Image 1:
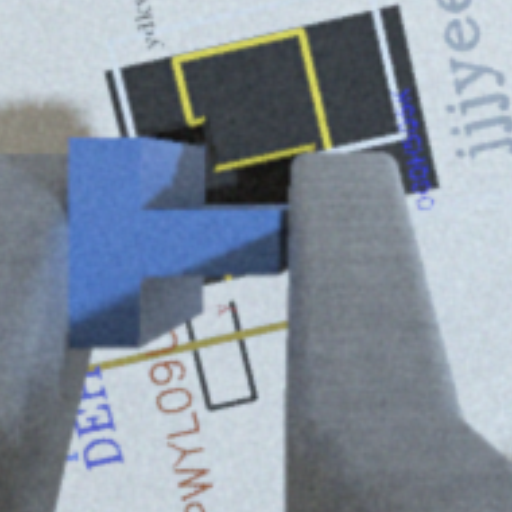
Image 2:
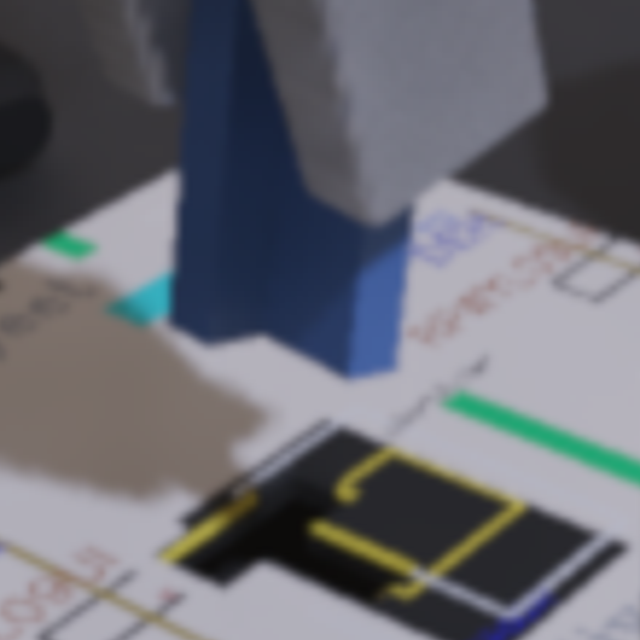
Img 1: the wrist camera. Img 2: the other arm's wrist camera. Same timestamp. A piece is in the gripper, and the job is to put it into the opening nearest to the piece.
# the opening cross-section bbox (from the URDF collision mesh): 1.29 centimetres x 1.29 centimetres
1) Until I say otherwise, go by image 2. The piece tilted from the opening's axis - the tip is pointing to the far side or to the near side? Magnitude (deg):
10 deg to the near side
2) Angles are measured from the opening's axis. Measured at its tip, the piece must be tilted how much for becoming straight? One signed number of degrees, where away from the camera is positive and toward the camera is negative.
+10°
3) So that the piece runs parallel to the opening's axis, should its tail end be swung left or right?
Left
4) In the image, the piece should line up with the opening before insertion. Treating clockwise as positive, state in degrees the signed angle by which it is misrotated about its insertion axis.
+13°
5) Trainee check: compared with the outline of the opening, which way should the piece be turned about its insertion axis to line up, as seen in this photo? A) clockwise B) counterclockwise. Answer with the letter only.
B
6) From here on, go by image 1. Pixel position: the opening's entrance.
[238, 193]
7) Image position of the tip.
[229, 230]
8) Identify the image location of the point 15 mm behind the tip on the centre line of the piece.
[200, 236]
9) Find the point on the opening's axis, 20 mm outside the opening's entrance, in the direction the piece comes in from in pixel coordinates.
[226, 247]
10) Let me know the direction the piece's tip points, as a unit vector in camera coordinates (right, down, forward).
[0.06, 0.04, 1.00]
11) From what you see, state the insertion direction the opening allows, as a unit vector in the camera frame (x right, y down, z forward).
[-0.02, -0.14, 0.99]
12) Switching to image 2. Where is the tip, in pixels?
[307, 342]
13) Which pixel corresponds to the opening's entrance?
[308, 544]
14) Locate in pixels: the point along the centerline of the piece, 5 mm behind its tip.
[315, 266]
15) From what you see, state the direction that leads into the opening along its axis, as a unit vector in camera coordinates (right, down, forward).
[-0.01, 0.86, 0.50]
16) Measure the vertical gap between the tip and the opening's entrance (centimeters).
1.5
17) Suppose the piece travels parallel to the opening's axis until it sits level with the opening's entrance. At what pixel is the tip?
[309, 543]
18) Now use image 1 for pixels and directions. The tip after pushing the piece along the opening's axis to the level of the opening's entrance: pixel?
[238, 191]
